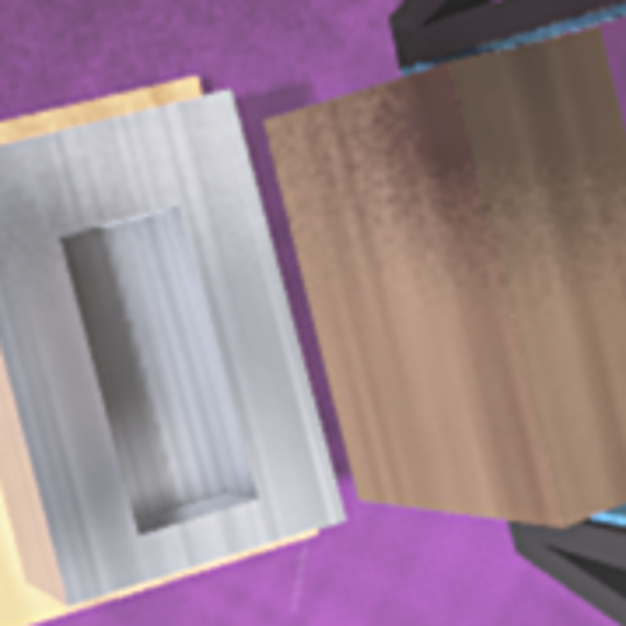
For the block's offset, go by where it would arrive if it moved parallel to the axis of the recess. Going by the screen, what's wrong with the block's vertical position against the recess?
It's high

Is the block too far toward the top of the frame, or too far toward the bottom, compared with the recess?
Too far toward the top

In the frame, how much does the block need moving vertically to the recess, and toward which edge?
5.5 mm, toward the bottom edge

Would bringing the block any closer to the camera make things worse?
No

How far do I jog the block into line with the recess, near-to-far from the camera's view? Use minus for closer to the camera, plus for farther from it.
-7.8 mm

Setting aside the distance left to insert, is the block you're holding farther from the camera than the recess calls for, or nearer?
Farther

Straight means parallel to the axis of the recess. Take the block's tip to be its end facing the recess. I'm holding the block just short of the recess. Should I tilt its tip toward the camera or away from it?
Away from the camera.
